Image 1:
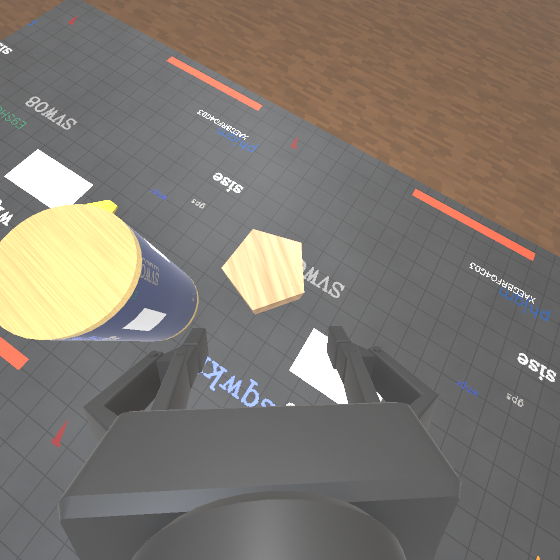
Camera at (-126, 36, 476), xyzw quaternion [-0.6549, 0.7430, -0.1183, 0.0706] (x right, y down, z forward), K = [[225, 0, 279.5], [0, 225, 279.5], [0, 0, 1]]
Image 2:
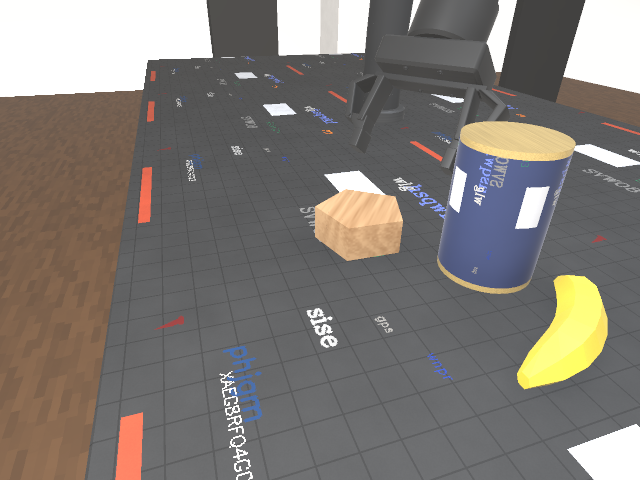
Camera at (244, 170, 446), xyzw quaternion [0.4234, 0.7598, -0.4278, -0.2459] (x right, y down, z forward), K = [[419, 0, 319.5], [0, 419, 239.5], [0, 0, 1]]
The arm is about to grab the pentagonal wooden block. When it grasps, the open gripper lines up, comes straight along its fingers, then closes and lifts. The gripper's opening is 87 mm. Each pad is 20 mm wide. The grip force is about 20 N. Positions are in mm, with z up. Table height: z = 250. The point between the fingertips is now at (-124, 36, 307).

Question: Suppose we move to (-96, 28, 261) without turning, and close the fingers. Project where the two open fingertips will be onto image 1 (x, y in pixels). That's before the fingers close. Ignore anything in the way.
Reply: (227, 309) and (318, 308)

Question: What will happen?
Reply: A finger catches its edge, and pushes it aside.
